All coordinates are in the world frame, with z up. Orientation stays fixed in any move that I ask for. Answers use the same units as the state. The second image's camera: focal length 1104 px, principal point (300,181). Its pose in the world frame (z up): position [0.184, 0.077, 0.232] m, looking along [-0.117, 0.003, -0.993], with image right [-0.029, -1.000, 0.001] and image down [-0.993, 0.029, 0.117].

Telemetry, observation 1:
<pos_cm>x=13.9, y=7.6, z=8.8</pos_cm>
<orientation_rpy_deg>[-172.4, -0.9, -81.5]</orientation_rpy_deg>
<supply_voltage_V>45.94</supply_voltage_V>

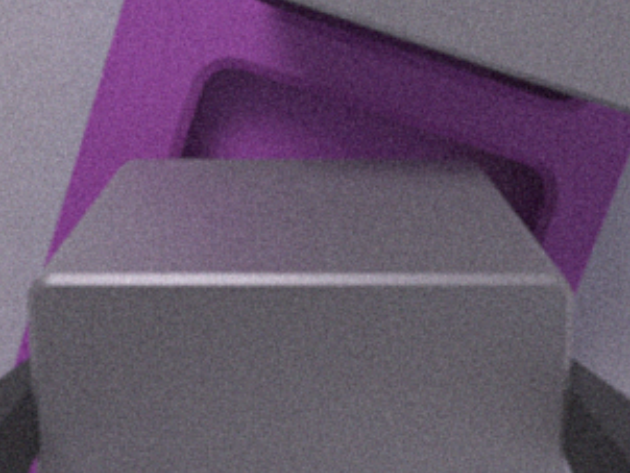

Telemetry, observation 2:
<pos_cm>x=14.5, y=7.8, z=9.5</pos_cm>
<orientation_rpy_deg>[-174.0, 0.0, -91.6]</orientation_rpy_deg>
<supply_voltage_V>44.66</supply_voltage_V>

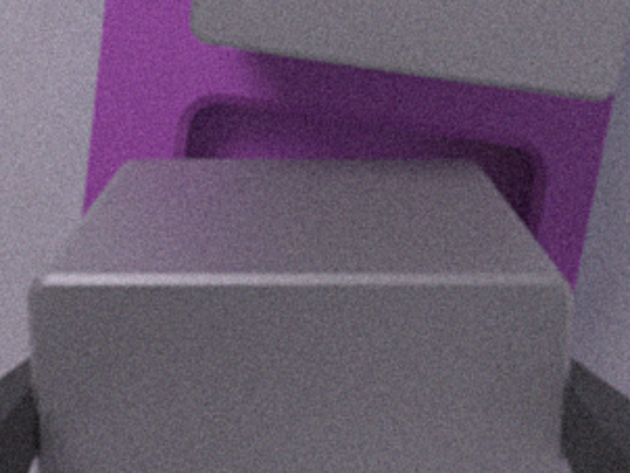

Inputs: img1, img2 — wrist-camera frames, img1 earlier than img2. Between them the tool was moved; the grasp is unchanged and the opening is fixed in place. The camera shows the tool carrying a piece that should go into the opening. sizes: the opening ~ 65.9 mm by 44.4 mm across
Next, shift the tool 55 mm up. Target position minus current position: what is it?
x=0.0, y=0.0, z=5.5

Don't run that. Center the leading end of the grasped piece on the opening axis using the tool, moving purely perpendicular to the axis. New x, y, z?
x=14.4, y=6.9, z=9.5
